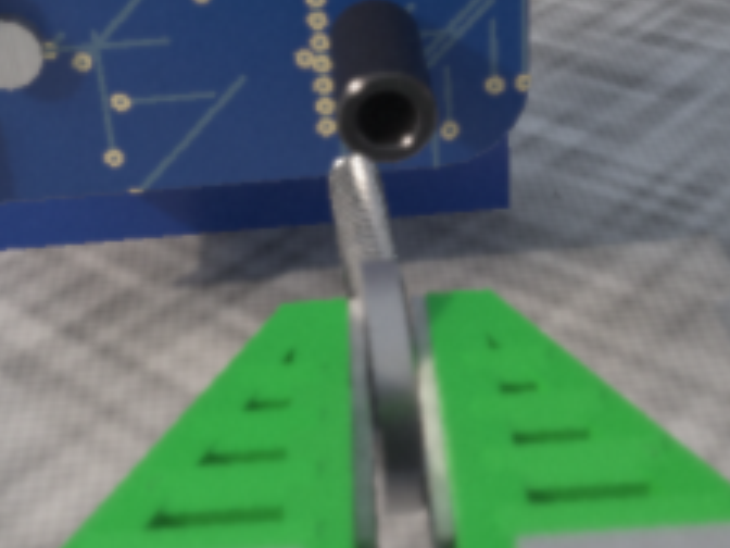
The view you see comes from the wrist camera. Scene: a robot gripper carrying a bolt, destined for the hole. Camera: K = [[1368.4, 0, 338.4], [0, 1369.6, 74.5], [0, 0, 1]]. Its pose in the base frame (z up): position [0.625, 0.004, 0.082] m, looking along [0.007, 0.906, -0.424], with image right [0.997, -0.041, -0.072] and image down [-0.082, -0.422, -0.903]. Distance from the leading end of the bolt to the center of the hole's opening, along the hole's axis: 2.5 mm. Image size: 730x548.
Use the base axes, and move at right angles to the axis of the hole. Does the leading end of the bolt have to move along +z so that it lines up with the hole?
yes
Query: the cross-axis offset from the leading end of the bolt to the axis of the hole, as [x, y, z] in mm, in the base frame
[2.9, 0.0, 3.3]
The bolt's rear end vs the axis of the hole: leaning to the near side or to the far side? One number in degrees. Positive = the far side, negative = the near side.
1
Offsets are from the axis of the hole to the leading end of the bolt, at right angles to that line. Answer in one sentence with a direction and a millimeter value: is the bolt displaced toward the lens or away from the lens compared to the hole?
It is displaced 3.1 mm away from the lens.
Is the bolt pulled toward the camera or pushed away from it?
pushed
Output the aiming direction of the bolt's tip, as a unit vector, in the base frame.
[-0.03, 1.00, 0.01]
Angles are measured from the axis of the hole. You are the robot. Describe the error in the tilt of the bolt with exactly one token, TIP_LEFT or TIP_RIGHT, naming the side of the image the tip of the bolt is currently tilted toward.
TIP_LEFT
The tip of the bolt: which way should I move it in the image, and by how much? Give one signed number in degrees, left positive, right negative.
-2°
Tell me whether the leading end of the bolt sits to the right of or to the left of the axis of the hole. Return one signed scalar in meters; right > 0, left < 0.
-0.0031
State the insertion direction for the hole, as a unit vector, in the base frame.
[0.00, 1.00, 0.00]
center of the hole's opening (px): (387, 120)
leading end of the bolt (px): (354, 175)
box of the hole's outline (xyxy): [356, 93, 417, 147]
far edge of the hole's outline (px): (390, 147)
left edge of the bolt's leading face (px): (328, 179)
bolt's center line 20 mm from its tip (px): (381, 330)
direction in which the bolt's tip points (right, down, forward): [-0.08, -0.43, 0.90]
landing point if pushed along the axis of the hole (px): (352, 160)
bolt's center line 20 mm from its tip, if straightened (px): (370, 329)
